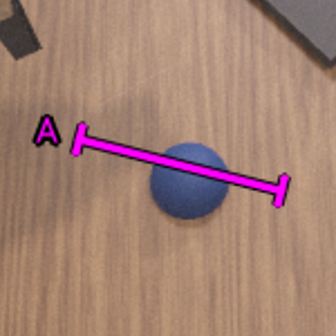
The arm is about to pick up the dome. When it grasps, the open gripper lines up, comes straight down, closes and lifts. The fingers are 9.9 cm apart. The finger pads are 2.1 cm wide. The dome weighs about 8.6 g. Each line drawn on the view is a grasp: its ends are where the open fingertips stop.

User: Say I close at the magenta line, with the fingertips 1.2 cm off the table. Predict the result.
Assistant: It slips out of the fingers as they lift.
